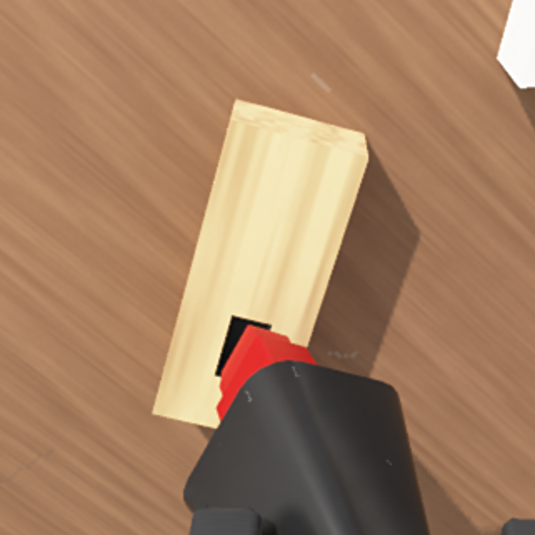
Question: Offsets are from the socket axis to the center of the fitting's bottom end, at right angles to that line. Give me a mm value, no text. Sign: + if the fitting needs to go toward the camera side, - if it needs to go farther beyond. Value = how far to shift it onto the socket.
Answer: -3.0

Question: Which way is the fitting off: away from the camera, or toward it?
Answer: toward

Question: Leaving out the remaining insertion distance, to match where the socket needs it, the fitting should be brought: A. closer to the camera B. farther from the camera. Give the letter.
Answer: B

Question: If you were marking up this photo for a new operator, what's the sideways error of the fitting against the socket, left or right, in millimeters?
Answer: Right, 0.9 mm

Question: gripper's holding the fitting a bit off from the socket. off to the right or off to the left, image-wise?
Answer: to the right

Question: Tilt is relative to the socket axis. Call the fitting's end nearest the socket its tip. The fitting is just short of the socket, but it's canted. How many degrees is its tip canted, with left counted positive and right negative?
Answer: +20°

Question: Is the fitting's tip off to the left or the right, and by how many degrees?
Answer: The left, 20°

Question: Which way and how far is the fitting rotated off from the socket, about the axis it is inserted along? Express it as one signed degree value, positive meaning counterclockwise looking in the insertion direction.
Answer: -13°

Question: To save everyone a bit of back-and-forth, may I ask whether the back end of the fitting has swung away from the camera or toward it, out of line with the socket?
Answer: Away
